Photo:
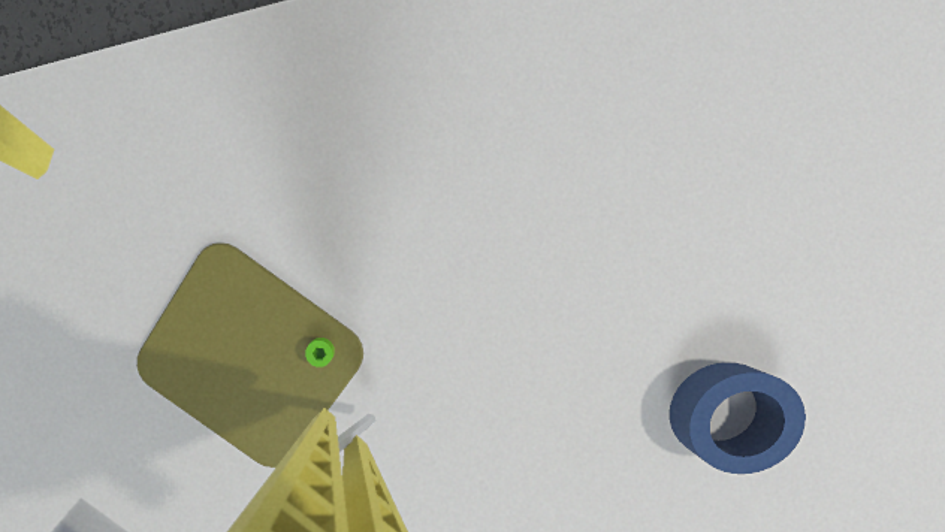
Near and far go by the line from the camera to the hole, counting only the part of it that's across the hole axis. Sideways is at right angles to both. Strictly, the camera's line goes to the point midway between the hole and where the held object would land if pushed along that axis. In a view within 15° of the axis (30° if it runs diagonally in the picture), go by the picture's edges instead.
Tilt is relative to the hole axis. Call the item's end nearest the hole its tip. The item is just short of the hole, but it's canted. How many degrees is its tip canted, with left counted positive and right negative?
-11°

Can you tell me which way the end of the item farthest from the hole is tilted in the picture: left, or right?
Left

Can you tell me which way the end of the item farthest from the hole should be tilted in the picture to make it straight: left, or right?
Right

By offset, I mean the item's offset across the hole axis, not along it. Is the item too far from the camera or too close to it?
Too far from the camera, by 14 mm.

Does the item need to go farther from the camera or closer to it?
Closer to the camera, by 14 mm.

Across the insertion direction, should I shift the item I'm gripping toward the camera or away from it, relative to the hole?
I should shift it toward the camera.

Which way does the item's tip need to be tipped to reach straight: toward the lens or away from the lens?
Toward the lens, by 3°.

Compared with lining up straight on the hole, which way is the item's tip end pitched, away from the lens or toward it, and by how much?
Away from the lens, 3°

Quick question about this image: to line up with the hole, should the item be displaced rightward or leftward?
It should be displaced leftward.
